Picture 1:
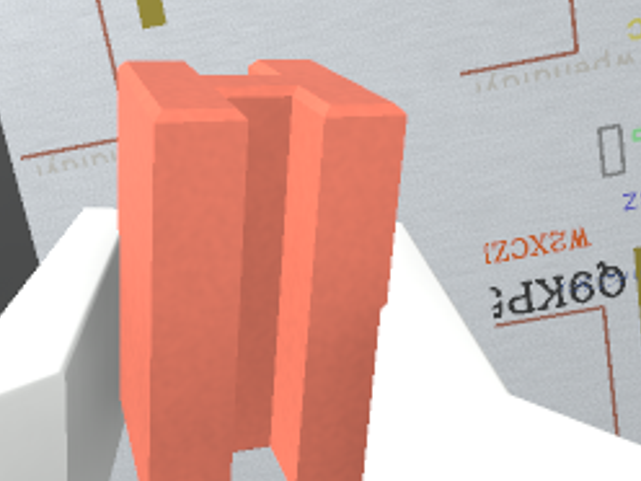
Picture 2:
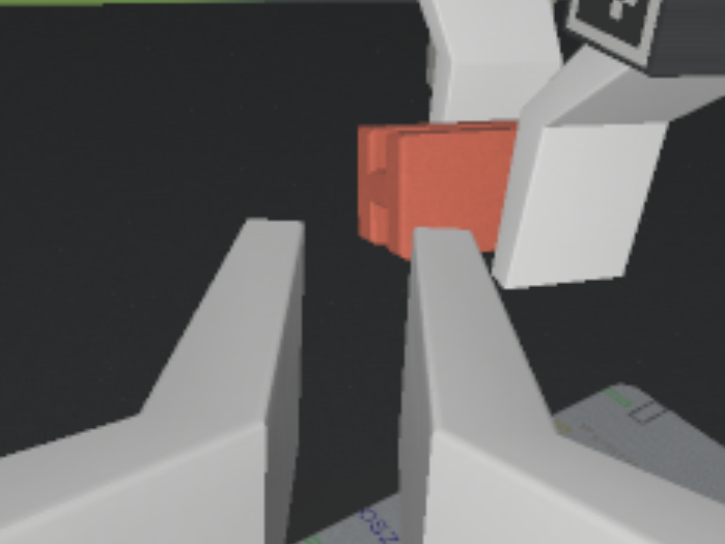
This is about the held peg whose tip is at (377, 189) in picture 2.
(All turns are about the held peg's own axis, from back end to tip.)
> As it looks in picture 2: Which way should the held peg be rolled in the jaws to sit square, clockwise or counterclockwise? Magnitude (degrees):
17.5° clockwise

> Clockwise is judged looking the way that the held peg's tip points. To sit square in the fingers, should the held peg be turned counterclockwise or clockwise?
Counterclockwise
